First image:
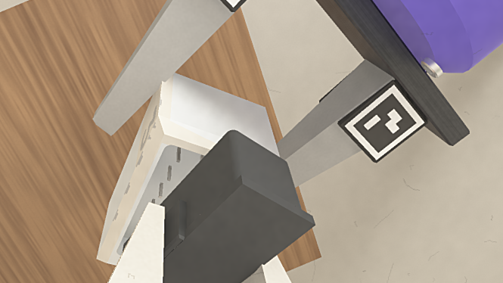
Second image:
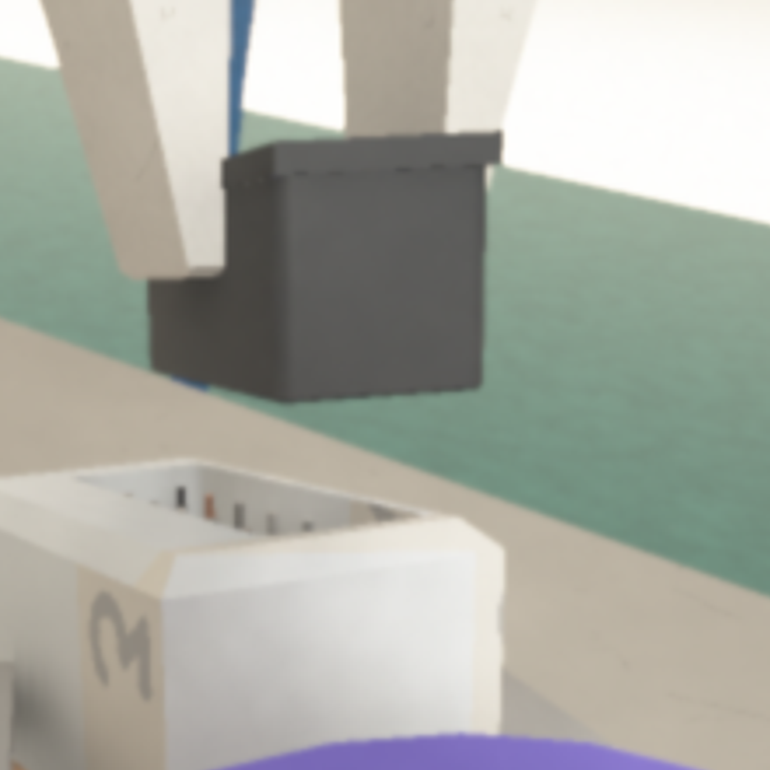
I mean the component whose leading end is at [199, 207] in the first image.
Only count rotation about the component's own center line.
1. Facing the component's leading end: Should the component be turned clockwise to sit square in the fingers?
Yes
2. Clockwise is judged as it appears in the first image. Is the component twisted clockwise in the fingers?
Yes
